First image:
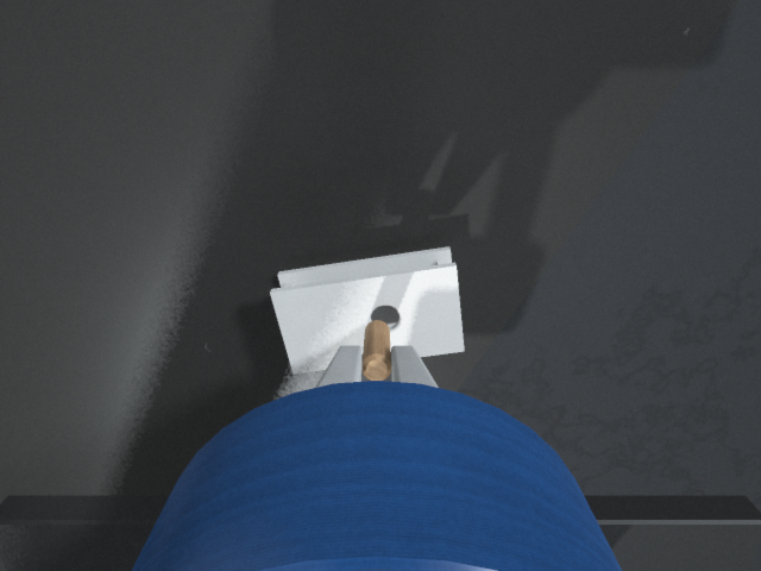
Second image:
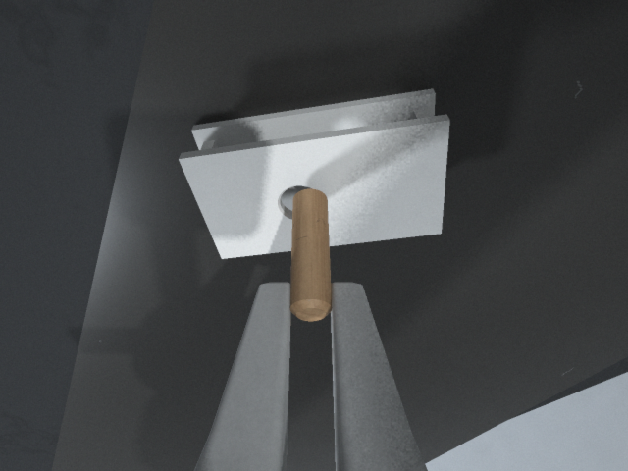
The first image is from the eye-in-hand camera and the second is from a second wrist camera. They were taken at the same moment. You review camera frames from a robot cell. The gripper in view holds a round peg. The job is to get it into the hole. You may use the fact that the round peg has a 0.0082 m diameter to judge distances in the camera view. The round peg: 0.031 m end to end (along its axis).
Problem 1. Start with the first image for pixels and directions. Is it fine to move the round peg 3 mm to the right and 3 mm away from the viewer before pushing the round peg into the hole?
No. That move goes the wrong way. Swing the round peg's tail end 11° away from the viewer, pivoting on its tip. Move the round peg 3 mm to the right and 3 mm toward the viewer. Then slide it straight in.
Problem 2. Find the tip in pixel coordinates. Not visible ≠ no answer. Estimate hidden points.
[377, 330]
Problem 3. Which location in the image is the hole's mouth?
[385, 319]
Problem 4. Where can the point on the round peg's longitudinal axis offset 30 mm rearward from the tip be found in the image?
[376, 368]
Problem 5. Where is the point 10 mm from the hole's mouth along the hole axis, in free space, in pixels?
[385, 335]
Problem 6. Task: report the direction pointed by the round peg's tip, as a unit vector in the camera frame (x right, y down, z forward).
[0.01, -0.27, 0.96]
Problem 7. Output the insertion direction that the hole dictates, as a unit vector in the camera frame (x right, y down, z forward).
[0.00, -0.45, 0.89]
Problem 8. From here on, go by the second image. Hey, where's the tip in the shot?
[310, 197]
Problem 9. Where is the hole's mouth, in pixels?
[299, 203]
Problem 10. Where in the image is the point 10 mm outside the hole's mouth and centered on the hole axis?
[298, 230]
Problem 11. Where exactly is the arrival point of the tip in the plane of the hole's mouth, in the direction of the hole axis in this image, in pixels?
[310, 192]
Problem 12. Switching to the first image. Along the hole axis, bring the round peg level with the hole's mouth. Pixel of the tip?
[377, 328]
